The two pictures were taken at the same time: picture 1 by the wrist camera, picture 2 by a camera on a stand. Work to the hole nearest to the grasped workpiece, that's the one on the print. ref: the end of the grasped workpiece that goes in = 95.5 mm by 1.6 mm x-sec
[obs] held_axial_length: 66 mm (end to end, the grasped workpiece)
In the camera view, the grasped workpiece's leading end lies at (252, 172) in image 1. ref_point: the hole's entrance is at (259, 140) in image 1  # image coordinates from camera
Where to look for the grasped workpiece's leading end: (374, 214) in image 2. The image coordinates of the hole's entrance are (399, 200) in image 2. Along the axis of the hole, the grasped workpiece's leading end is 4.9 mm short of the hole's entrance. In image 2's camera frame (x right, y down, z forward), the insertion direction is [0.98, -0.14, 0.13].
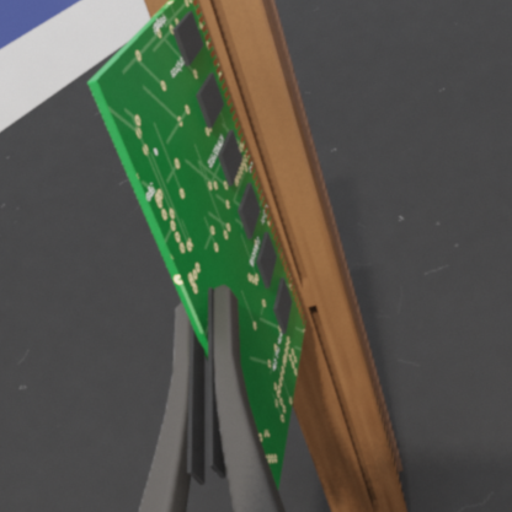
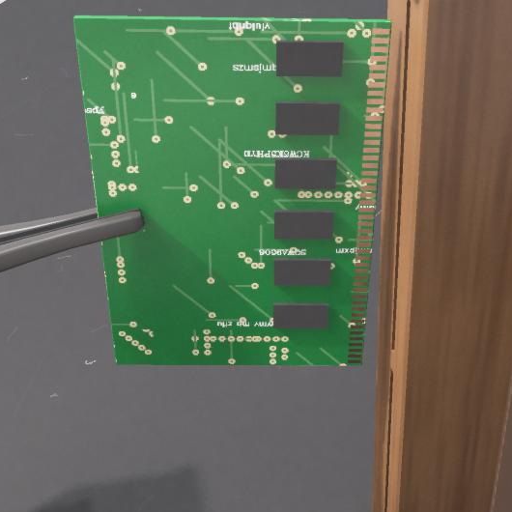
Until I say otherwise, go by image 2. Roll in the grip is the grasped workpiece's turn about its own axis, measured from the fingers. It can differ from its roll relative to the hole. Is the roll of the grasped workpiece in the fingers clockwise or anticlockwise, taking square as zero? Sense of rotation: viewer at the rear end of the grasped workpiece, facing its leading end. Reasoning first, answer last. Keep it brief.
Across its leading end, its midline runs from (362, 356) to (390, 32)
Square in the fingers, that would run from (364, 372) to (387, 23)
So it's rolled about 9° clockwise
Final answer: Clockwise
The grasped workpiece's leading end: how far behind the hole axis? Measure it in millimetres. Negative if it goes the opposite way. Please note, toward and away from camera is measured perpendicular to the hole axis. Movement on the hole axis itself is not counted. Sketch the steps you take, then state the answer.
Image 2: leading end at (374, 214), hole at (399, 200)
Image 1: leading end at (252, 172), hole at (259, 140)
Let g be the gap along the axis, d the offset away from image 2's camera, and s the offset downward in image 2
s ≈ 2.5 mm
In image 2 it looks 6.3 mm out along the axis: 0.97 g + 0.25 d = 6.3
In image 1 it looks -2.4 mm across the axis (right is positive): -0.69 d + 0.72 s = -2.4
Solving: g = 4.9 mm, d = 6.1 mm
Final answer: +6.1
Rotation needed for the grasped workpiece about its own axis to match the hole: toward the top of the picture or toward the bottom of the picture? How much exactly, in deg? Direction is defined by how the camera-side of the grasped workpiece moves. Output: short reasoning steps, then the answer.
Across its leading end, its midline runs from (362, 356) to (390, 32)
Matched to the hole, that would run from (362, 354) to (391, 33)
So it's rolled about 1° toward the top of the picture
Final answer: Down, 1°
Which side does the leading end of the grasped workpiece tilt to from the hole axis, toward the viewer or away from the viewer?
Toward
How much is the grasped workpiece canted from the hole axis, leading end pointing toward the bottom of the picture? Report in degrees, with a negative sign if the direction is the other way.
+8
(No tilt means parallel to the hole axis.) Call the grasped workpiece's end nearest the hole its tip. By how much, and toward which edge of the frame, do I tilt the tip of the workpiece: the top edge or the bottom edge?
8° toward the top edge
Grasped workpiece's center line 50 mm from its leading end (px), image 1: (214, 279)
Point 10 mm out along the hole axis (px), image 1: (261, 157)
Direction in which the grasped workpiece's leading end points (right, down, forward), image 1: [0.18, -0.55, 0.82]
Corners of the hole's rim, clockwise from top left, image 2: (406, 5), (410, 9), (394, 351), (391, 345)
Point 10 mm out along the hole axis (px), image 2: (358, 205)
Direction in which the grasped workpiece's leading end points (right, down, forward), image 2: [1.00, 0.01, 0.02]
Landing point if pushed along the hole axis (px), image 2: (394, 211)
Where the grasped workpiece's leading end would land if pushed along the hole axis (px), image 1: (252, 163)
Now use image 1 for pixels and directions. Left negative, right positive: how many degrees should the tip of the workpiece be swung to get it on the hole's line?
-10°
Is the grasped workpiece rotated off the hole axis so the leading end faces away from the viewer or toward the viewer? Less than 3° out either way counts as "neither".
neither
